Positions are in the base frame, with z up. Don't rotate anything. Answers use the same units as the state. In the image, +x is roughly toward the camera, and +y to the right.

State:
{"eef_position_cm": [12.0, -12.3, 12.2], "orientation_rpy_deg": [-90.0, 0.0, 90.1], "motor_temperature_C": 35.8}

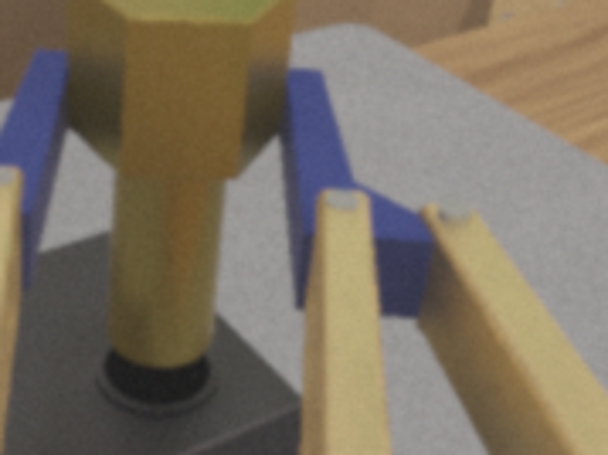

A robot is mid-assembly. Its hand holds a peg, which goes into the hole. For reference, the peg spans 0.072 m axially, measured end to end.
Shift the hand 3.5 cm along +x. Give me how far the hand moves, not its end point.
[3.5, 0.0, 0.0]
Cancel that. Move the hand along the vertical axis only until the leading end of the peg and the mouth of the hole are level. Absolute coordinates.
[12.0, -12.3, 11.3]
